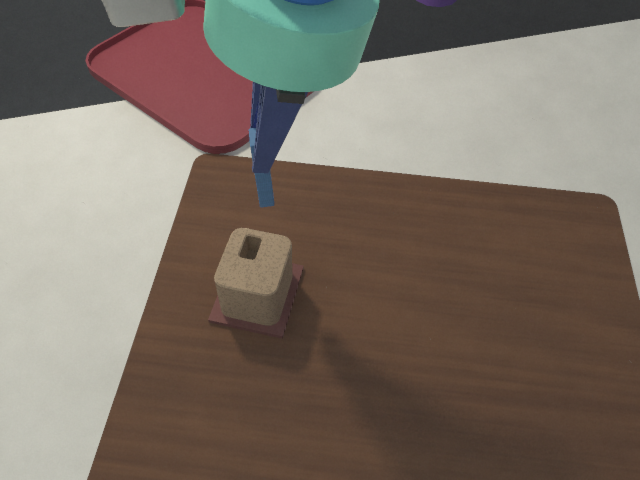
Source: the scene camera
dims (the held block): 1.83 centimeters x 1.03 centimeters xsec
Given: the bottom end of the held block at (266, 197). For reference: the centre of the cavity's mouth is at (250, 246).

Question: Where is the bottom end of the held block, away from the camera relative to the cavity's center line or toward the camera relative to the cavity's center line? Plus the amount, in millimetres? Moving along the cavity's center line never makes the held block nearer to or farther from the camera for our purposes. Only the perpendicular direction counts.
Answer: away, 9 mm

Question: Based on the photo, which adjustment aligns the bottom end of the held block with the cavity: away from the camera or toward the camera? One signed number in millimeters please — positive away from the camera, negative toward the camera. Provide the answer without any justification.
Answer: -9

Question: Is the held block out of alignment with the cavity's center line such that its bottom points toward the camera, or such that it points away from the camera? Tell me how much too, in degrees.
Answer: toward, 7°

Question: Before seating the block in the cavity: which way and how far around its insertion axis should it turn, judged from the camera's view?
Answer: clockwise 21°

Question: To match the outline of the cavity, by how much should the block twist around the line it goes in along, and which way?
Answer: Clockwise, 21°.
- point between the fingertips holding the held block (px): (258, 155)
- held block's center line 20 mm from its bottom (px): (263, 176)
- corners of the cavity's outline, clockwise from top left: (246, 234), (262, 237), (254, 259), (238, 256)
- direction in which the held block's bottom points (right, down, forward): [0.04, 0.67, 0.74]
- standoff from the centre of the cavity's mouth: 44 mm
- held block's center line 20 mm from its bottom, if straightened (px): (265, 178)
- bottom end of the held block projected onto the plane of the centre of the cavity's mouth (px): (269, 235)
